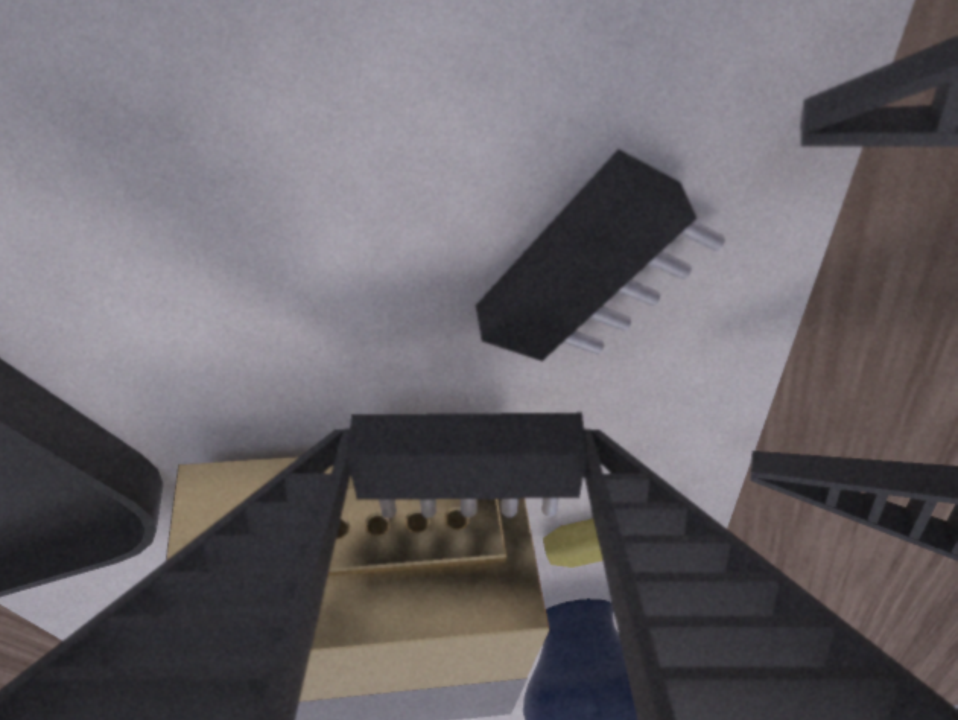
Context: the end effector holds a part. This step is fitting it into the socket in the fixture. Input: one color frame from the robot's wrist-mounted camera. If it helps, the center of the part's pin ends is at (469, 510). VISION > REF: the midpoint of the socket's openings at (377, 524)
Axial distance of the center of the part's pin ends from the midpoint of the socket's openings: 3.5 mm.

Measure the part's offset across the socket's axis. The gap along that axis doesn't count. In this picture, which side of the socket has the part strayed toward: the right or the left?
It has strayed toward the right.
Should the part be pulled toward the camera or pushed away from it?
pulled
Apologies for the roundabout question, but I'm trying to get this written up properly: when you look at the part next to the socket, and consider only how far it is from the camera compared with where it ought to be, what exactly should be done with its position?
Move it closer to the camera
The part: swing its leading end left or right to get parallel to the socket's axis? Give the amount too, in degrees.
left, 5°
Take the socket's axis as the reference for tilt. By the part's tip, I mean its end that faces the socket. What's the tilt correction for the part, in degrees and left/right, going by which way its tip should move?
5° left
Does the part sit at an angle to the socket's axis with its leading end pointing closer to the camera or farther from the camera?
closer
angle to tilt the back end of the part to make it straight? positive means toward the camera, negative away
+2°
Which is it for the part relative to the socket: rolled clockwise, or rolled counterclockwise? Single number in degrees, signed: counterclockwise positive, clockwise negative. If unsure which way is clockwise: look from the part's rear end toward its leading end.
-7
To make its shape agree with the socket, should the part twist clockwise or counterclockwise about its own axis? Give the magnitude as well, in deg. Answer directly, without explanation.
counterclockwise, 7°
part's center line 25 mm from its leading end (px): (466, 438)
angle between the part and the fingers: 66°
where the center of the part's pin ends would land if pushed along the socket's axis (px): (467, 518)
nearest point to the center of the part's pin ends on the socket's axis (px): (377, 516)
